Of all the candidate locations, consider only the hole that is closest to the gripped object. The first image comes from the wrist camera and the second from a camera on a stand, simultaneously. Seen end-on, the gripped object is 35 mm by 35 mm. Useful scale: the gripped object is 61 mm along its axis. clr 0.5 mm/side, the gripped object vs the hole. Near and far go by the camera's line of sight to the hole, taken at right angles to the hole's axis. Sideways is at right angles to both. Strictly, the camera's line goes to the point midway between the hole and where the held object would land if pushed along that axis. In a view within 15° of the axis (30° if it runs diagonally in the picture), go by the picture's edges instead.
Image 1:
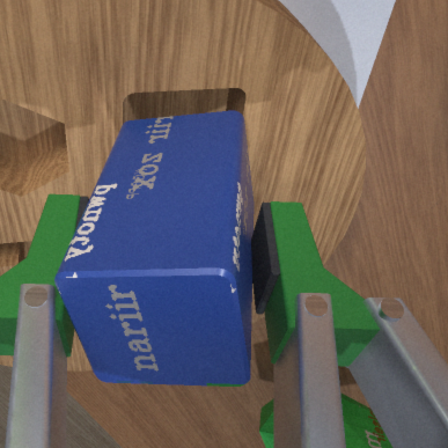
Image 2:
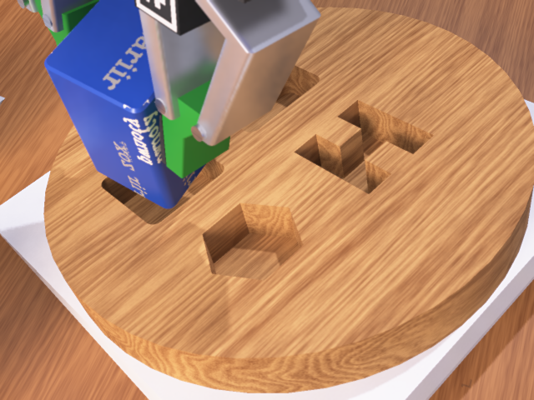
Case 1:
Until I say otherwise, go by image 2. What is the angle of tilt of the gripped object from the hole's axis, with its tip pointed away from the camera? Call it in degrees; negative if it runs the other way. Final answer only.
18
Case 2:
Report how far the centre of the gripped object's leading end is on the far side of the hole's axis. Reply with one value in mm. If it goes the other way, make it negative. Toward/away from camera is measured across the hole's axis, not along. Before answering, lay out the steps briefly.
Image 2: tip at (159, 154), hole at (161, 176)
Image 1: tip at (189, 166), hole at (181, 141)
Let g be the gap along the axis, d the offset away from image 2's camera, and s the offset to the right in image 2
s ≈ 2.1 mm
In image 2 it looks 7.9 mm out along the axis: 0.75 g + 0.66 d = 7.9
In image 1 it looks 0.1 mm across the axis (right is positive): 0.77 d - 0.64 s = 0.1
Solving: g = 8.9 mm, d = 1.9 mm
Answer: 1.9
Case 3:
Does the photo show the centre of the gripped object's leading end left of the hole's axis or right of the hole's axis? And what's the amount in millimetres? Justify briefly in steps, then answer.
Tip at (159, 154), hole at (161, 176)
Gap along the axis ≈ 8.8 mm
Pushed straight in, it lands at (166, 171)
Its miss has a component of 5.8 px right
Scale that way ≈ 2.68 px/mm
Offset = 5.8 / 2.68 = 2.2 mm
Answer: right, 2.2 mm
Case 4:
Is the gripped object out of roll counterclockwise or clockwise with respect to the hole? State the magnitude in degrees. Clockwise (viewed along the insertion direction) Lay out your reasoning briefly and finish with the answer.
Across its tip, its midline runs from (132, 188) to (184, 121)
Matched to the hole, that would run from (124, 183) to (192, 126)
So it's rolled about 13° counterclockwise
Answer: counterclockwise, 13°
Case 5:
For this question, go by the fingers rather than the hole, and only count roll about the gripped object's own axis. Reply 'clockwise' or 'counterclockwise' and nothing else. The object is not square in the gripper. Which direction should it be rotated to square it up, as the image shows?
clockwise
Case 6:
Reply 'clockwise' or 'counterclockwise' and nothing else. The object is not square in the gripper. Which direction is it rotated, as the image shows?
counterclockwise
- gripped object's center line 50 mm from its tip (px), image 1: (163, 294)
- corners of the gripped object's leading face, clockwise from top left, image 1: (123, 122), (240, 111), (251, 207), (146, 213)
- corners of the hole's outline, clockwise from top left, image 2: (97, 184), (169, 131), (228, 168), (153, 227)
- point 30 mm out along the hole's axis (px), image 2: (136, 115)
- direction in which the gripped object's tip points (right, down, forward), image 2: [0.02, 0.45, 0.89]
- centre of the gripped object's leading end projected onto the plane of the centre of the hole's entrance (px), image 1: (184, 148)
